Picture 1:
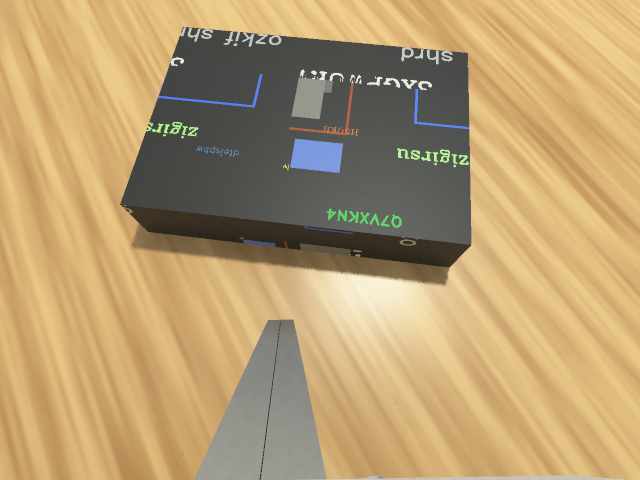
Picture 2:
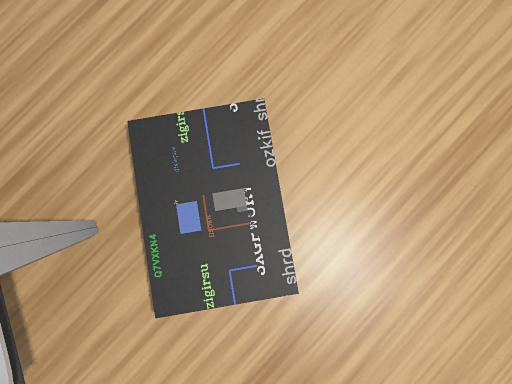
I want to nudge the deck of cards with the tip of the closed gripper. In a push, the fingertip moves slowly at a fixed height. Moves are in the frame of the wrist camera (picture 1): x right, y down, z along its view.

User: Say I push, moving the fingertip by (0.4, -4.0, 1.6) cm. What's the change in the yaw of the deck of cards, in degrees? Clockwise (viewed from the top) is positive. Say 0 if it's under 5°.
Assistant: 0
